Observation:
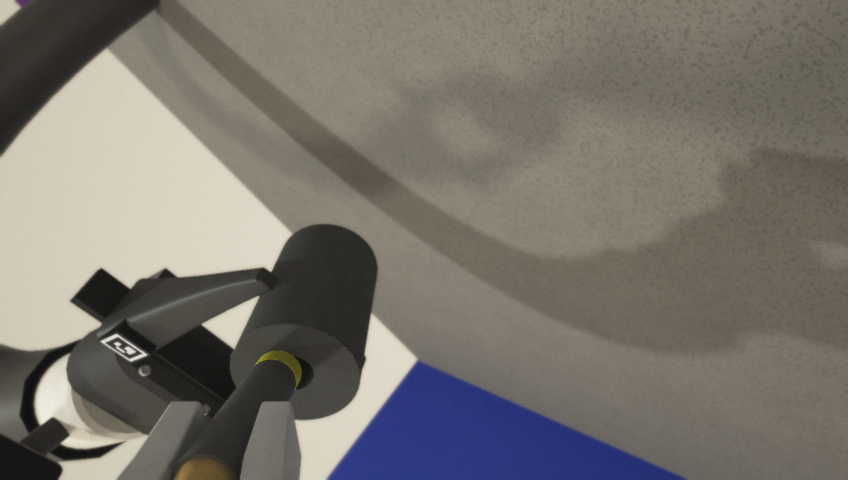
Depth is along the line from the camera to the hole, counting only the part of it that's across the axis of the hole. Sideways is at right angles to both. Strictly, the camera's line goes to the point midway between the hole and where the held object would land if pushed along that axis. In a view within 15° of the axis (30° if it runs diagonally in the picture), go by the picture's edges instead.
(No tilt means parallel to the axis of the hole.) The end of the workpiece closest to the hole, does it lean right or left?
It leans right.
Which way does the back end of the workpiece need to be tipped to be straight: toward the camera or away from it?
The back end needs to be tipped away from the camera.
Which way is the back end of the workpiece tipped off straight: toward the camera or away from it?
The back end is tipped toward the camera.
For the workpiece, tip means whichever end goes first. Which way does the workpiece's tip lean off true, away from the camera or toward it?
Away
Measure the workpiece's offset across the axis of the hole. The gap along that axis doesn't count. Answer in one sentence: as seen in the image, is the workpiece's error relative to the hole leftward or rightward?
Its error is leftward.
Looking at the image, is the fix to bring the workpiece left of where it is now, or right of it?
The fix is to bring it right.
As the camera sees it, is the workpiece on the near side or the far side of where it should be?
the near side
